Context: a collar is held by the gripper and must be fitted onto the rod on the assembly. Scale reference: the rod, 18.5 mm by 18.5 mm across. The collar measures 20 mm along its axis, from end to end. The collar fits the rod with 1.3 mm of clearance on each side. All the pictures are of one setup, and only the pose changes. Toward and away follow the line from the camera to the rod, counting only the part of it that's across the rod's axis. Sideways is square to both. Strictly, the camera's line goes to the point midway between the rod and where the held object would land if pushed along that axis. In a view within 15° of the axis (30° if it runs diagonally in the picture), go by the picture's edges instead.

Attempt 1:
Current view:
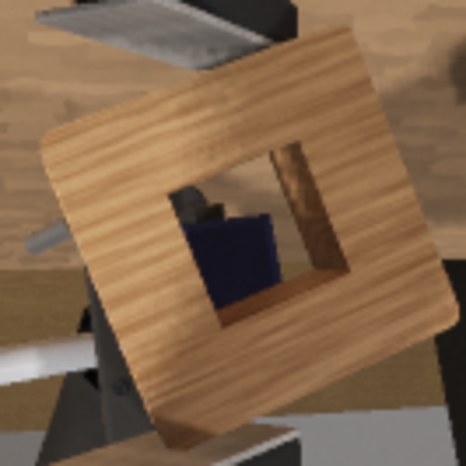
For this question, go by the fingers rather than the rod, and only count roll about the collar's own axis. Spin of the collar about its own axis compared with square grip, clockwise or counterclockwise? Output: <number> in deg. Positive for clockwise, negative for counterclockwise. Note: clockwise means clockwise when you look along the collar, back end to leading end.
-22
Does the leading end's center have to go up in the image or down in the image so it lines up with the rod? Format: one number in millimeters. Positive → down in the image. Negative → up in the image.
+2.0
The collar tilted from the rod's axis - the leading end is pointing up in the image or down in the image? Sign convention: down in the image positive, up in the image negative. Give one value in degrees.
-15
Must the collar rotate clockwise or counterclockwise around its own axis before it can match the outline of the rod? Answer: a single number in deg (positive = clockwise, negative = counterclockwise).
+16
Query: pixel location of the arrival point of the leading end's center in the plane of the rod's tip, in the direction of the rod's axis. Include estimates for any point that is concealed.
(223, 253)
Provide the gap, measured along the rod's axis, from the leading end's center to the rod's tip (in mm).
12.3

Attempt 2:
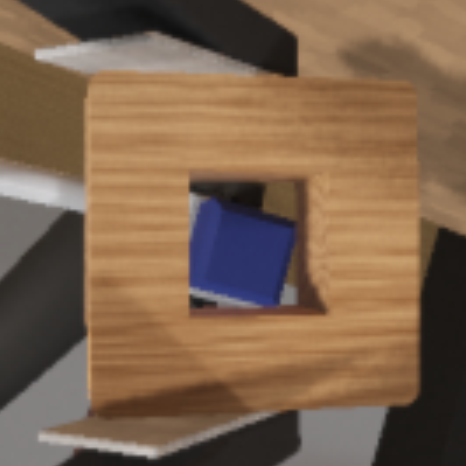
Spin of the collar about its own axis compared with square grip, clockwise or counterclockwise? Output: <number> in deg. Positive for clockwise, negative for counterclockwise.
0
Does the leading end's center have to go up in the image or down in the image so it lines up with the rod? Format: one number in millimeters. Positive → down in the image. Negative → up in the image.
+2.0
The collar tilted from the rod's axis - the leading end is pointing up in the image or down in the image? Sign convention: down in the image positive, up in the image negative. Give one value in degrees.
0
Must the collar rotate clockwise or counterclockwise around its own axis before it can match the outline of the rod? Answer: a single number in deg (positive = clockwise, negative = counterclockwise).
+15
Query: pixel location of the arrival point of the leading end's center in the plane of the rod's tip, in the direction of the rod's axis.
(210, 244)
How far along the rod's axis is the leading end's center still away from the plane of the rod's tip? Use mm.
Hard to tell from nearly end-on: probably 20 to 39 mm. A side view would help.

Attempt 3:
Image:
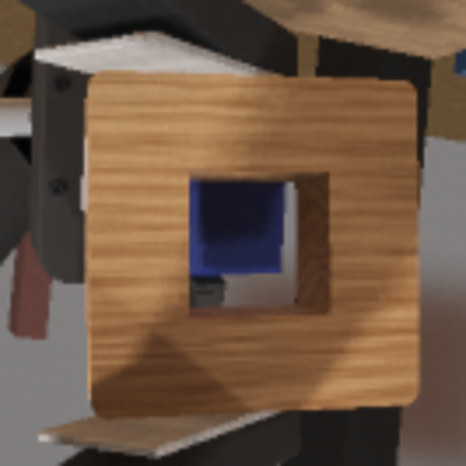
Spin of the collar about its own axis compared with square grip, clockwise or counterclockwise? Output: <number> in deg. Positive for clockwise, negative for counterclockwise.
0
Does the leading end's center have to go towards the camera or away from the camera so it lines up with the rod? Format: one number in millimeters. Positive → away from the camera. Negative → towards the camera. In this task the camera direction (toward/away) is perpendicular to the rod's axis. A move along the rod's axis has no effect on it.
+5.9
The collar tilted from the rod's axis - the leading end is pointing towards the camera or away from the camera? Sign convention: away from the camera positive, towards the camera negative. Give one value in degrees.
+11
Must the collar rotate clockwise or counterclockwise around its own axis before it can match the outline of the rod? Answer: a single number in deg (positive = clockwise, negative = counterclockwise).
+1
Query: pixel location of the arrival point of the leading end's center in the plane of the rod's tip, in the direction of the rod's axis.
(208, 230)
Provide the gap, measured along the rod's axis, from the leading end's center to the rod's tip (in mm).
15.4

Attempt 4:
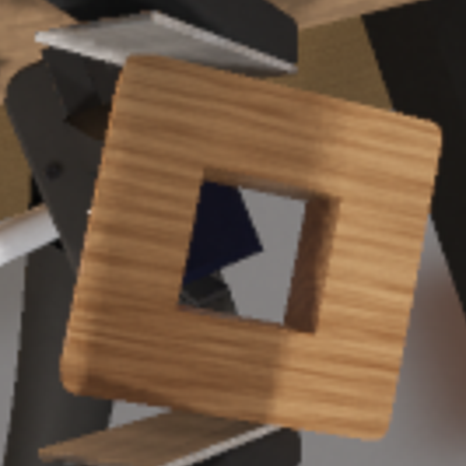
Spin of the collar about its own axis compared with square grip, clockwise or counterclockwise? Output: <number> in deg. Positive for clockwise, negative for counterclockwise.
+12
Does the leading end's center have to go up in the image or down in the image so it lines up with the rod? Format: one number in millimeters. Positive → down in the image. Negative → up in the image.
-5.0
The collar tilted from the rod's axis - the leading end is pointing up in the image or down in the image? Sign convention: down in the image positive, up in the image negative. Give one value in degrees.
0
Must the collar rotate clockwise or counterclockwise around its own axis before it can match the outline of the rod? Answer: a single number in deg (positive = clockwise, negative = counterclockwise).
-34
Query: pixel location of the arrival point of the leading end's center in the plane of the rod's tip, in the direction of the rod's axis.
(232, 250)
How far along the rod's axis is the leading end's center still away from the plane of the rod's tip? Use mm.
Hard to tell from nearly end-on: probably 0 to 13 mm. A side view would help.

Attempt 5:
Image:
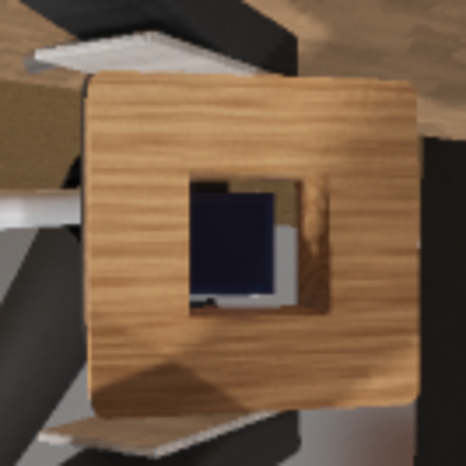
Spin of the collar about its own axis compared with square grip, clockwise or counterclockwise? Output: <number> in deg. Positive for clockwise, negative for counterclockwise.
0
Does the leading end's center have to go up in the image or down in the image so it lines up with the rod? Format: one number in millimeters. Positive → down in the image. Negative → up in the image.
0.0
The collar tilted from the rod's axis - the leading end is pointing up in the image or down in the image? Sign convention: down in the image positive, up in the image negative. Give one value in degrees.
0
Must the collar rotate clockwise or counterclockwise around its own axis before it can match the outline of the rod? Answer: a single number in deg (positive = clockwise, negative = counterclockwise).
0
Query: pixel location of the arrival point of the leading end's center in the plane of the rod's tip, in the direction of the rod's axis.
(226, 243)
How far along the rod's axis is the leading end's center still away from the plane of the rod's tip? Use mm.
Hard to tell from nearly end-on: probably 3 to 19 mm. A side view would help.
